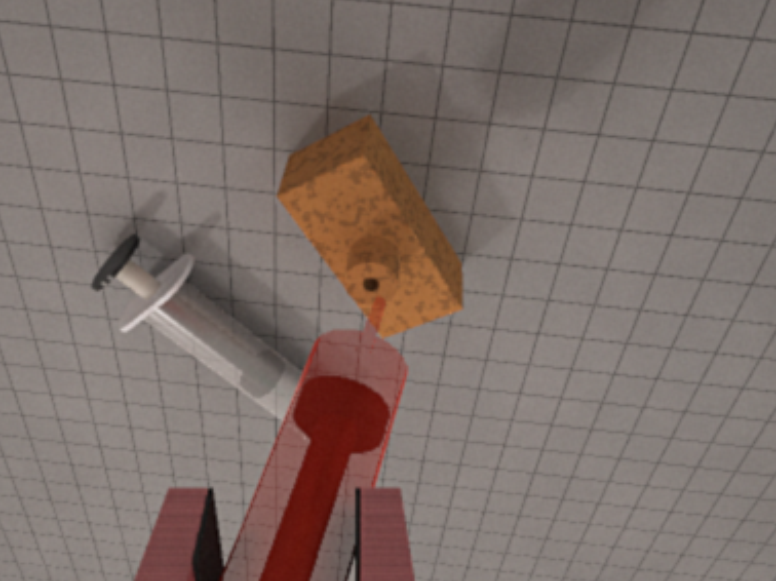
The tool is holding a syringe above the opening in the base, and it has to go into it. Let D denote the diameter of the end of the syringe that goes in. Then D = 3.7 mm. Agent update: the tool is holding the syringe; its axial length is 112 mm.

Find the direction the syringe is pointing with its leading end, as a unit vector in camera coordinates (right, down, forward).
[0.26, -0.73, 0.63]

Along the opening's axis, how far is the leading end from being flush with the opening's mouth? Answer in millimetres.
5.5 mm

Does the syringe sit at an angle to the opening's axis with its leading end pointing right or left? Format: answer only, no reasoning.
Right

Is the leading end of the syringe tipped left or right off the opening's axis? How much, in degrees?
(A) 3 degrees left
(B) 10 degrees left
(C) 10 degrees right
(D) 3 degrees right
C

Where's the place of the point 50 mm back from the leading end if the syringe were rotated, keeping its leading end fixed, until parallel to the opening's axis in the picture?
(364, 460)

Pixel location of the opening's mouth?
(371, 284)

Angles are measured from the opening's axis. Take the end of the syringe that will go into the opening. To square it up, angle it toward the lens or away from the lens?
Away from the lens

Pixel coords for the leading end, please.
(380, 300)

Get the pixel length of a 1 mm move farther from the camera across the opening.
3.0

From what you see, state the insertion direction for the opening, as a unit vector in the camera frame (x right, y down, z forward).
[0.09, -0.66, 0.74]

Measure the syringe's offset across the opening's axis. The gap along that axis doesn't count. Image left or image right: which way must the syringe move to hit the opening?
Image left

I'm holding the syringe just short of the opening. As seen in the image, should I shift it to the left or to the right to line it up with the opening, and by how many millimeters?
To the left, 2.9 mm

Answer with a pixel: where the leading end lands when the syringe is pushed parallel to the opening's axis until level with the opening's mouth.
(382, 287)
